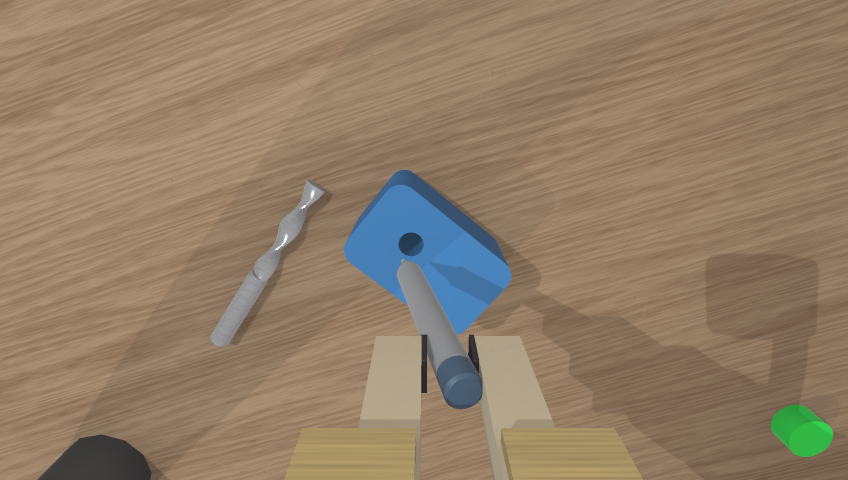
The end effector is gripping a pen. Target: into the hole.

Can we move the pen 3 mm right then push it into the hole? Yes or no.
No. Swing the pen's tail end 11° left, pivoting on its leading end. Then make that move, and guide it straight in.
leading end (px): (402, 260)
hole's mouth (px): (411, 244)
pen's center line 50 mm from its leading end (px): (423, 304)
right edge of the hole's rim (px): (423, 245)
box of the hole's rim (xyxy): [398, 232, 423, 256]
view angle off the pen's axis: 21°
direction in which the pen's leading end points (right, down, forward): [-0.19, -0.29, 0.94]
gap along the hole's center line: 23 mm
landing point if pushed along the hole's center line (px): (404, 244)
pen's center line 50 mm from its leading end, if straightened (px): (397, 306)
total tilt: 11°
